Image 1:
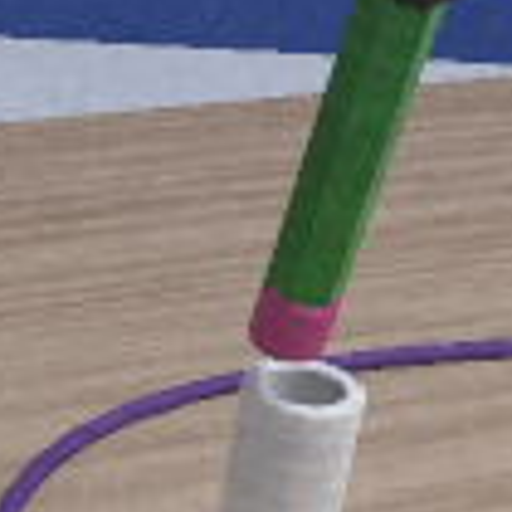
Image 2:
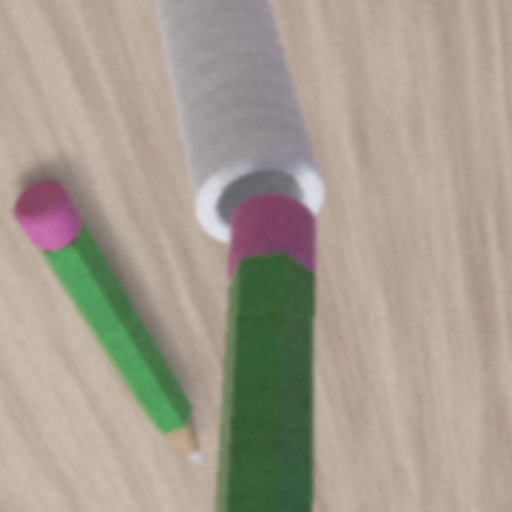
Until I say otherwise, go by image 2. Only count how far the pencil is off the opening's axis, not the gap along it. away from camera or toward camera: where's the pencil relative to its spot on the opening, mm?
toward camera, 3.5 mm
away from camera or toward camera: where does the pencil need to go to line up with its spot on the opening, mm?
away from camera, 3.5 mm
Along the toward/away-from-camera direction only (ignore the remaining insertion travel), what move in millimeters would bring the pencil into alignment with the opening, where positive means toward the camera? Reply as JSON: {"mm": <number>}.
{"mm": -3.5}
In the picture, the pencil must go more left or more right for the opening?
More left
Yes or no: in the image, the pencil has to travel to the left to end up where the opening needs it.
Yes
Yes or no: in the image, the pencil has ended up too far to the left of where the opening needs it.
No
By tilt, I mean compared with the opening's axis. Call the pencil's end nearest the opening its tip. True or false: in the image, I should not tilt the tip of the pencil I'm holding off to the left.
False
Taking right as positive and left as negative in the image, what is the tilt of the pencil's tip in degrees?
12°
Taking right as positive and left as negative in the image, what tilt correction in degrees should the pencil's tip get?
-12°
